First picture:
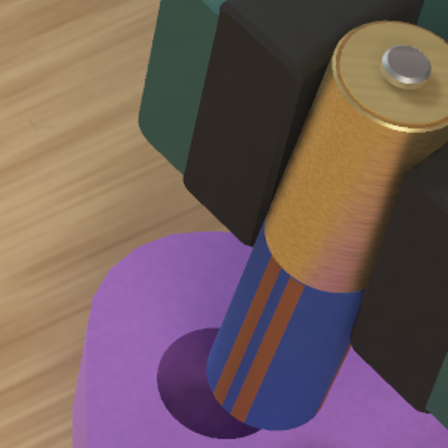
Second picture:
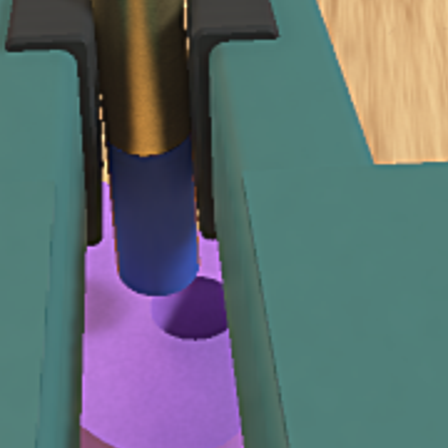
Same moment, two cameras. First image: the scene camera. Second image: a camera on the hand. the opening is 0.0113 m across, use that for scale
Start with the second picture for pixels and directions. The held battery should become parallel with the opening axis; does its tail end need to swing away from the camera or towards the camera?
away
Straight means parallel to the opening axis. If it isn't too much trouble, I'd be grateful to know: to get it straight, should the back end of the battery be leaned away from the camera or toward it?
Away
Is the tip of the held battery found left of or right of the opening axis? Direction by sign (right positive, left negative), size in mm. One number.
-4.3
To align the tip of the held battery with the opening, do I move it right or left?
right
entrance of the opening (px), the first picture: (220,382)
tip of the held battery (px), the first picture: (265,380)
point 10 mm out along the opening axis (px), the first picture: (235,326)
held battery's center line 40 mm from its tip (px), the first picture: (388,104)
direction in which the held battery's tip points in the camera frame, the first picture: [-0.08, 0.62, 0.78]
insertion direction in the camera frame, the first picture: [0.01, 0.59, 0.81]
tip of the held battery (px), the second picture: (158,265)
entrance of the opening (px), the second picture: (194,306)
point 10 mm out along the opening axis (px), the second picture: (191,240)
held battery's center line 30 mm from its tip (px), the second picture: (143,68)
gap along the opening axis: 6.6 mm
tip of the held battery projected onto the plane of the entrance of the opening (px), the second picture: (160,308)
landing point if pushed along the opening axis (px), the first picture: (254,416)
